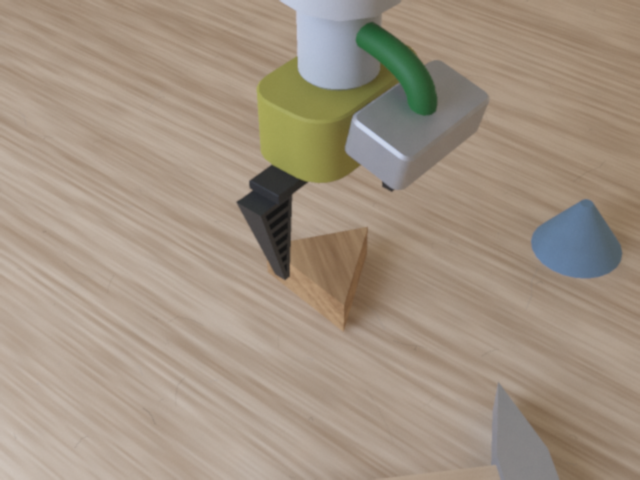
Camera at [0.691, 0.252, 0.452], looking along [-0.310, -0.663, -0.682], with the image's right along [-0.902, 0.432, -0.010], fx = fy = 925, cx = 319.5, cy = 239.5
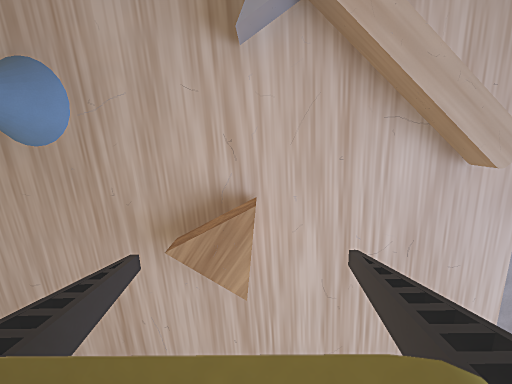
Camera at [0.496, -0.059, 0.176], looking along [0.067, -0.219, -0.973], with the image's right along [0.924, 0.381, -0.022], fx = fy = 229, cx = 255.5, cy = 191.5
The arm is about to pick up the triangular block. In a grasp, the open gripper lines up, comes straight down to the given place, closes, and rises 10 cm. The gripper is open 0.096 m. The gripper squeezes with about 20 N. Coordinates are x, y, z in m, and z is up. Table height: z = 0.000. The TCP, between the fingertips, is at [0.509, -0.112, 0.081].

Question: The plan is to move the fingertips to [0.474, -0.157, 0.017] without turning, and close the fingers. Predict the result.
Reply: A finger hits the triangular block on the way in.

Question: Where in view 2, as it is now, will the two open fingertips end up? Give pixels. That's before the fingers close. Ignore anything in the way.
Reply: [123, 251] and [247, 248]

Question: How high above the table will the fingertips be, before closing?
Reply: 0.017 m

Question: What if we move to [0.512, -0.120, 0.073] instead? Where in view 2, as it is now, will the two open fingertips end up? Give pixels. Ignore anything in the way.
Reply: [148, 270] and [340, 266]

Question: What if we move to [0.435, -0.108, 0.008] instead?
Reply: [97, 171] and [224, 167]
